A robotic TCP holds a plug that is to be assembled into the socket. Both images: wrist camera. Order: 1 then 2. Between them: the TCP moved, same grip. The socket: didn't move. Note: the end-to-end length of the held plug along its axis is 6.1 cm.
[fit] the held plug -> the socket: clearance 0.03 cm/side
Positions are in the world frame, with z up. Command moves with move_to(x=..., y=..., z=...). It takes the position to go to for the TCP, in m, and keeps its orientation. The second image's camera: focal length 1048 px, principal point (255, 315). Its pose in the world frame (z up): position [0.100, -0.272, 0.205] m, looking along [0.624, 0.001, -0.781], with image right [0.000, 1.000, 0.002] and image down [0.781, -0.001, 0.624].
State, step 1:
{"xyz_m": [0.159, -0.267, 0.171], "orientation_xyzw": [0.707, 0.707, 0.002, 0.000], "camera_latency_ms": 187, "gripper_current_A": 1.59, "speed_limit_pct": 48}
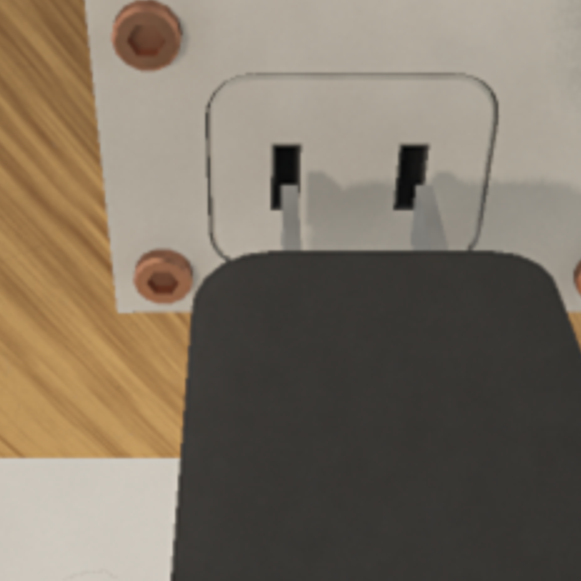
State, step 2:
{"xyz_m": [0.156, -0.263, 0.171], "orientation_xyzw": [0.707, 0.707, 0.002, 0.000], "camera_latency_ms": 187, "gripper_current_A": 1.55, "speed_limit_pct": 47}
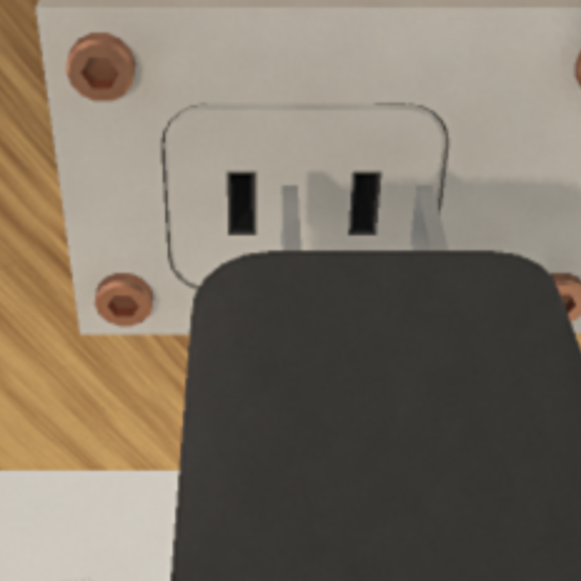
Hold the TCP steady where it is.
move_to(x=0.156, y=-0.263, z=0.171)
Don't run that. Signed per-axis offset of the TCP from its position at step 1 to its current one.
[-0.003, 0.004, 0.000]
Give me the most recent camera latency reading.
187 ms
